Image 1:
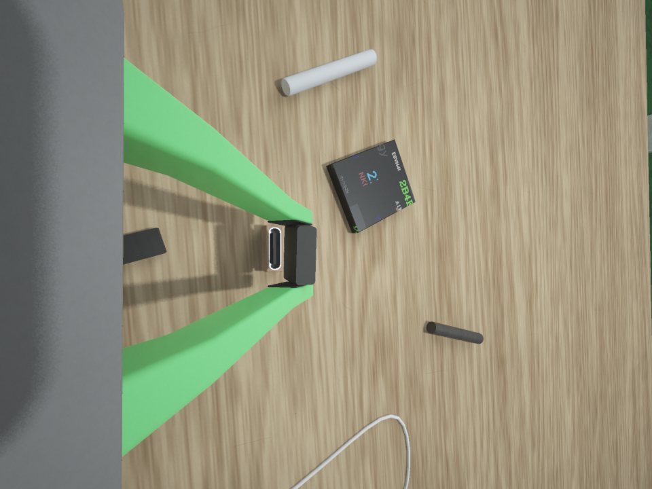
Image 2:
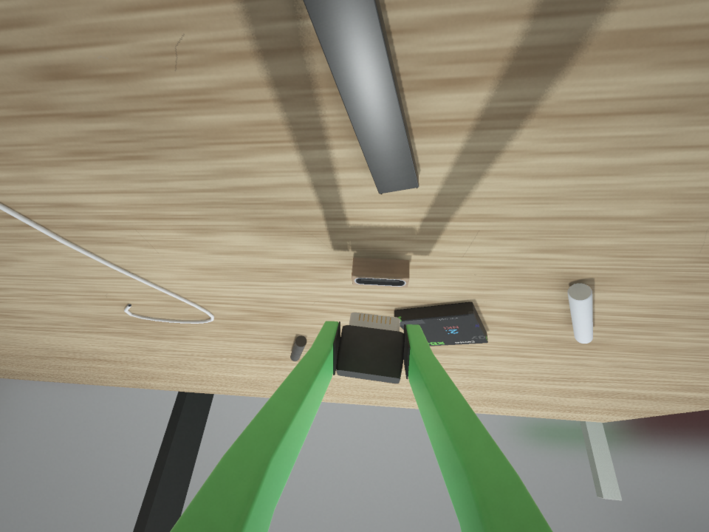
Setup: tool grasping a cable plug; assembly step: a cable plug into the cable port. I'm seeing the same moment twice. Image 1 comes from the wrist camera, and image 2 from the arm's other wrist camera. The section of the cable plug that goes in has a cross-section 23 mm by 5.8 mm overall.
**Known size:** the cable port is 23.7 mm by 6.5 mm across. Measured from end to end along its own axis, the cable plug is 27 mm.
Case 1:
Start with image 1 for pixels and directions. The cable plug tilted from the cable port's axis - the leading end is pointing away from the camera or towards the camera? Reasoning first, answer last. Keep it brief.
Leading end at (288, 251)
20 mm back along its center line: (301, 254)
If it were straight, that would be at (303, 251)
The difference has a component of 2.7 px towards the camera
At about 1.94 px/mm, that's 2.7 / 1.94 = 1.4 mm
Its rear end leans asin(1.4 / 20) = 4° that way, so its leading end points away from the camera
So: Away
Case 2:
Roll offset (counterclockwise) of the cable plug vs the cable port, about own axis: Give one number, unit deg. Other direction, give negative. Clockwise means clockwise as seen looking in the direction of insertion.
-1
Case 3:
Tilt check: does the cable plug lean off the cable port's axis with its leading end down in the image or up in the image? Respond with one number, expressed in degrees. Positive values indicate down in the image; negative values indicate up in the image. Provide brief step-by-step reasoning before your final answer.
Leading end at (288, 251)
20 mm back along its center line: (301, 254)
If it were straight, that would be at (303, 251)
The difference has a component of 2.7 px down in the image
At about 2.11 px/mm, that's 2.7 / 2.11 = 1.3 mm
Its rear end leans asin(1.3 / 20) = 4° that way, so its leading end points up in the image
So: -4
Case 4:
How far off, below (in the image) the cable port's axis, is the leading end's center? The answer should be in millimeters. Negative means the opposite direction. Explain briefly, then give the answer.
Leading end at (288, 251), cable port at (275, 248)
Gap along the axis ≈ 17.2 mm
Pushed straight in, it lands at (278, 250)
Its miss has a component of 2.2 px down in the image
Scale that way ≈ 1.71 px/mm
Offset = 2.2 / 1.71 = 1.3 mm
So: 1.3
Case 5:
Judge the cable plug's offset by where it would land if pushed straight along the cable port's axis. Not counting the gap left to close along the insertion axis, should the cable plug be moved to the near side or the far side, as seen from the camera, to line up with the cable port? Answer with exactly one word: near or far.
near
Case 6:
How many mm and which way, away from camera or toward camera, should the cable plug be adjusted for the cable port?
2.0 mm toward the camera.
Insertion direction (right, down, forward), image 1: [-0.48, 0.00, 0.88]
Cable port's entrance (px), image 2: (380, 282)
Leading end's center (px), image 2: (375, 317)
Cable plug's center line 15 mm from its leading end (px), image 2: (371, 348)
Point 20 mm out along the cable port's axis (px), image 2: (378, 321)
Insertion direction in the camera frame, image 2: [0.08, -0.88, 0.48]
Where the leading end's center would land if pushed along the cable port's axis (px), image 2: (377, 283)
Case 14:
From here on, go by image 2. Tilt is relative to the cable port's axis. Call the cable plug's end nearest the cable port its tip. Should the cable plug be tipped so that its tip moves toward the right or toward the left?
Its tip should move toward the left.
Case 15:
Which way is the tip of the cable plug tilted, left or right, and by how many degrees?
Right, 4 degrees
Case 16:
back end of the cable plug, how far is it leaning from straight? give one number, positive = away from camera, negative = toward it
-4°
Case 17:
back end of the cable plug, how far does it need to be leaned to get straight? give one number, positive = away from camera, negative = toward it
+4°
